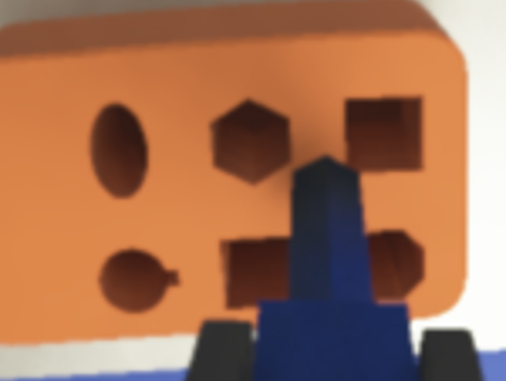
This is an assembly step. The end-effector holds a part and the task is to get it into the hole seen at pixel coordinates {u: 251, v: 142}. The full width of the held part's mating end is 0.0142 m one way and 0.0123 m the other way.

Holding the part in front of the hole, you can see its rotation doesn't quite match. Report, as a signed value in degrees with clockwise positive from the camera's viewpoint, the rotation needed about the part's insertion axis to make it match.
-4 degrees
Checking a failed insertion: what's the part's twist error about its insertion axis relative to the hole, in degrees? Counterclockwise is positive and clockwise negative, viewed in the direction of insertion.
-4°
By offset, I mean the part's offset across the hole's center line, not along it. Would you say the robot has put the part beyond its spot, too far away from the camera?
Yes
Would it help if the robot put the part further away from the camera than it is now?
No
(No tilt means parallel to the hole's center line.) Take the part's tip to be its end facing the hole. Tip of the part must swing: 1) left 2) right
1
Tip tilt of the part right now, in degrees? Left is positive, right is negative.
-2°
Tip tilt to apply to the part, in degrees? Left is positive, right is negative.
+2°
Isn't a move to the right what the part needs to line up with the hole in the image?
No
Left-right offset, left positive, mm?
-13 mm
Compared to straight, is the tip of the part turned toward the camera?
Yes
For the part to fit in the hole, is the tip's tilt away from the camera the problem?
No
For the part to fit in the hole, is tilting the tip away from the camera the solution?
Yes
